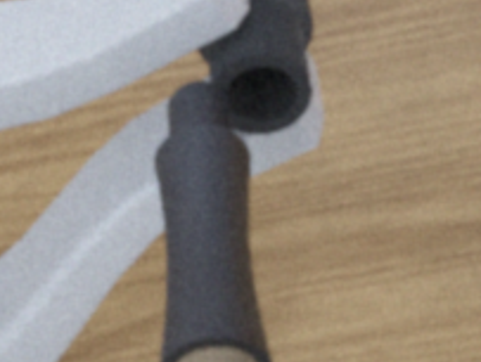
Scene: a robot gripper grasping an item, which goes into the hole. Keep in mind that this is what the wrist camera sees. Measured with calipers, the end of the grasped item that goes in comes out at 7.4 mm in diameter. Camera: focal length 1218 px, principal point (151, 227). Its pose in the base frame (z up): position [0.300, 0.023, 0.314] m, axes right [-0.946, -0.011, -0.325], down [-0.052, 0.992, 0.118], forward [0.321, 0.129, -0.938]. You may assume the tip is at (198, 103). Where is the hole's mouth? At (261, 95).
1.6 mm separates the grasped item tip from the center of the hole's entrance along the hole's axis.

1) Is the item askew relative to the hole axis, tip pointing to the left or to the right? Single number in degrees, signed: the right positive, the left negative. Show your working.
Tip at (198, 103)
30 mm back along its center line: (210, 291)
If it were straight, that would be at (210, 291)
The difference has a component of 0.0 px to the left
At about 10.2 px/mm, that's 0.0 / 10.2 = 0.0 mm
Its tail end leans asin(0.0 / 30) = 0° that way
=> 0
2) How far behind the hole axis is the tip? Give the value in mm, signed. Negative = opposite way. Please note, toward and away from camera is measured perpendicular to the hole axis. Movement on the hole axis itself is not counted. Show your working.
Tip at (198, 103), hole at (261, 95)
Gap along the axis ≈ 1.6 mm
Pushed straight in, it lands at (198, 94)
Its miss has a component of 7.6 px toward the viewer
Scale that way ≈ 6.78 px/mm
Offset = 7.6 / 6.78 = 1.1 mm
=> -1.1
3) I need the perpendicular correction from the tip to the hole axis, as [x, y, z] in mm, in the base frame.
[-6.9, 0.1, -2.6]
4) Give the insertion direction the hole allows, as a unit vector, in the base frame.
[0.28, -0.59, -0.76]
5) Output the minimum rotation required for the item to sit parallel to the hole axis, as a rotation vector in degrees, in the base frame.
[0, 0, 0]
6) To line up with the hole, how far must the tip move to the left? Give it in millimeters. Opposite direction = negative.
-7.3
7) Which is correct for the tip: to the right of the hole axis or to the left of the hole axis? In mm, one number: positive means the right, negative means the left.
-7.3
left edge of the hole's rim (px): (225, 99)
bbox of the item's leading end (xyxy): [170, 80, 226, 124]
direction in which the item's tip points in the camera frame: [-0.01, -0.69, 0.72]
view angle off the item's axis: 38°
